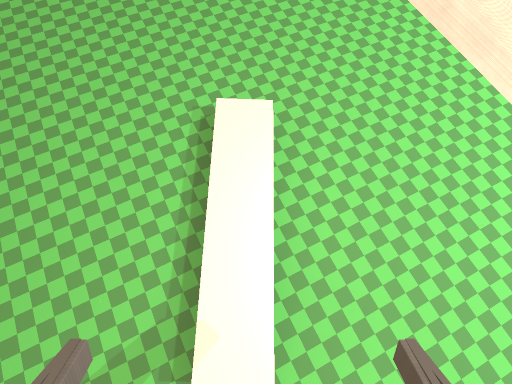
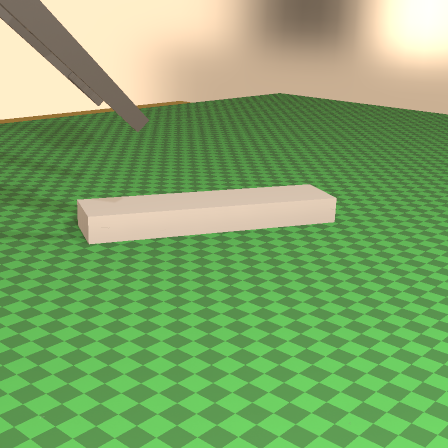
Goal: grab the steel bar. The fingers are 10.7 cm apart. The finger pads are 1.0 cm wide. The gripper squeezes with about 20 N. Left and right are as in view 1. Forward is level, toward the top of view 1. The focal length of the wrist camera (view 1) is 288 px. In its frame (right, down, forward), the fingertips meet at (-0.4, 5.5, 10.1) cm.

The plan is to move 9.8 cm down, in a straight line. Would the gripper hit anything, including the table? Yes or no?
Yes
